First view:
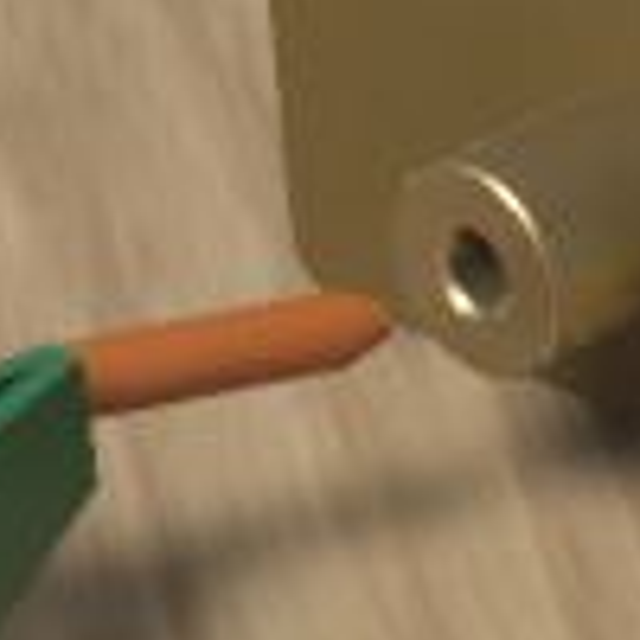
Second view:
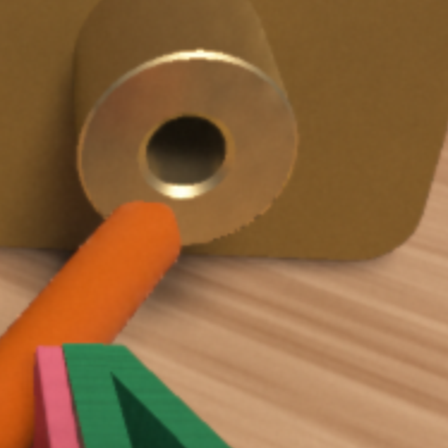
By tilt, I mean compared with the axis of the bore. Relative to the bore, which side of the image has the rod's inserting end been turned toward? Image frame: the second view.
Right
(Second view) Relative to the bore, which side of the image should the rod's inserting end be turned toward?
Left
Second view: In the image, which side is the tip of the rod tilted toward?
Right
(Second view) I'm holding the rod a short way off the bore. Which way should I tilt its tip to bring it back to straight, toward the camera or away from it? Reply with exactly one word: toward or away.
toward
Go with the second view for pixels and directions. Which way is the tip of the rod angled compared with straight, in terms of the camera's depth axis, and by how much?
Away from the camera, 9°
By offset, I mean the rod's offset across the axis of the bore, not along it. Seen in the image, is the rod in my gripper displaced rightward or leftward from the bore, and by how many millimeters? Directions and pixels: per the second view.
Leftward, 3.7 mm
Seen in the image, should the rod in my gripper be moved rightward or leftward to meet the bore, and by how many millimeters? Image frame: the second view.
Rightward, 3.7 mm
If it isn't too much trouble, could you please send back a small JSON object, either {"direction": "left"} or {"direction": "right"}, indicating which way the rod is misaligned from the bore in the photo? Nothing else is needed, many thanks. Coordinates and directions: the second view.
{"direction": "left"}
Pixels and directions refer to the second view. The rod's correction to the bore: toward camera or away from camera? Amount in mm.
Toward camera, 1.6 mm.
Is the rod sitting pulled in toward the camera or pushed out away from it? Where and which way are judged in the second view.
Pushed out away from the camera, 1.6 mm.
